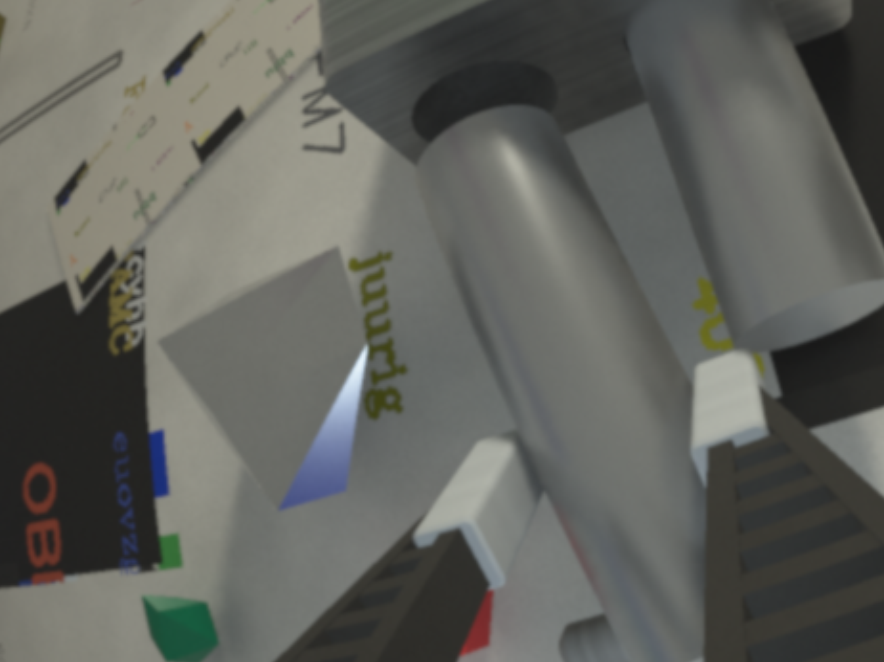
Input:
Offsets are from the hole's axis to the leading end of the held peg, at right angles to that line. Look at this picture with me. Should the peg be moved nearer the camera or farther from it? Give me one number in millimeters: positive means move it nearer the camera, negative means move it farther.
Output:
-4.0 mm
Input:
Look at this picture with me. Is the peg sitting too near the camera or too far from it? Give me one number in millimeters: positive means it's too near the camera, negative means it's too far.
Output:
+4.0 mm
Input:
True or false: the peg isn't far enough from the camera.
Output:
True
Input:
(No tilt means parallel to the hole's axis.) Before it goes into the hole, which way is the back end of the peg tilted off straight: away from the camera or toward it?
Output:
The back end is tilted 3° toward the camera.
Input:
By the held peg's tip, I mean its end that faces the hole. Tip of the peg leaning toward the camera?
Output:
No
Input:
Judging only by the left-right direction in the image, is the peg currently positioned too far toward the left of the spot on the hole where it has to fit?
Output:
Yes
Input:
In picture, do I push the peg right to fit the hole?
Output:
Yes
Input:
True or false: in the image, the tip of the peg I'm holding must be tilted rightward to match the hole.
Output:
True
